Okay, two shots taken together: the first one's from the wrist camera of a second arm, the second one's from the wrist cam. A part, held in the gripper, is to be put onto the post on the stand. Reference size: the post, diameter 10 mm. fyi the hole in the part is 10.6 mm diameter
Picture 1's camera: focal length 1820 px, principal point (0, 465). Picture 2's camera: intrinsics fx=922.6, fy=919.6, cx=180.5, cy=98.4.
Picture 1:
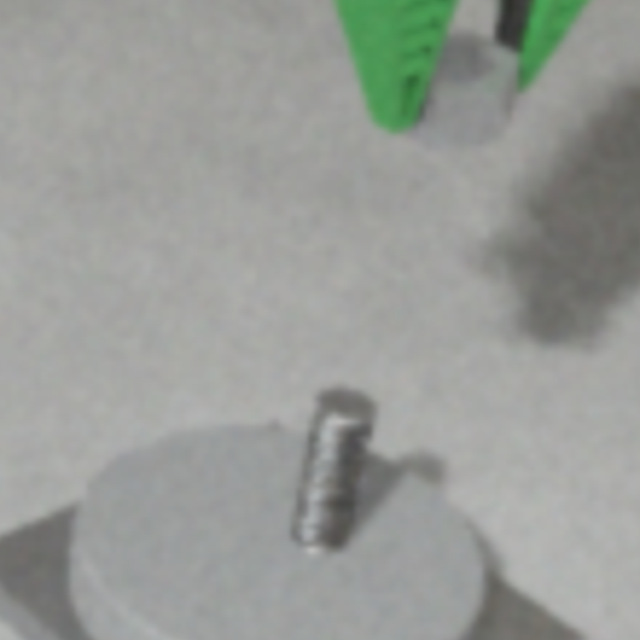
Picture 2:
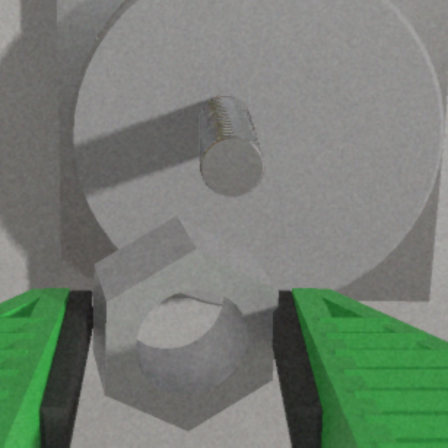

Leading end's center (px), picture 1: (451, 117)
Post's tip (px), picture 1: (346, 403)
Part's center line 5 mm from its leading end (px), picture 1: (453, 86)
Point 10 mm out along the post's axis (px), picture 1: (358, 348)
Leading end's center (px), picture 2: (172, 301)
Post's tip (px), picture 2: (232, 167)
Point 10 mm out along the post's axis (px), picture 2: (236, 190)
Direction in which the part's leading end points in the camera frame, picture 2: [-0.22, -0.24, 0.94]
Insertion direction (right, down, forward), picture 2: [0.00, -0.24, 0.97]
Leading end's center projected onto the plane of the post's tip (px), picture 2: (175, 158)
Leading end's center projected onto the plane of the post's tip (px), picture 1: (390, 391)
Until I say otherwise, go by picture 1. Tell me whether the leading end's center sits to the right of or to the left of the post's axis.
Right
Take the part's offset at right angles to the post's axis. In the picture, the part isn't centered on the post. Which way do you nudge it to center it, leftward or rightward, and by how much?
Leftward, 6.2 mm
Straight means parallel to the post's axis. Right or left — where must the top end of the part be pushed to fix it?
It must be pushed to the right.
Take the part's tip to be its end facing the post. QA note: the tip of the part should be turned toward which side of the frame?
Left
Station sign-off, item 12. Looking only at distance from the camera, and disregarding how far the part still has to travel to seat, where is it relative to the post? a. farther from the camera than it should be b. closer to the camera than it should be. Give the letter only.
a
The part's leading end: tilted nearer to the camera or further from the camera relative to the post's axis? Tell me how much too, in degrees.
10° further
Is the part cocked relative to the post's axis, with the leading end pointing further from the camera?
Yes
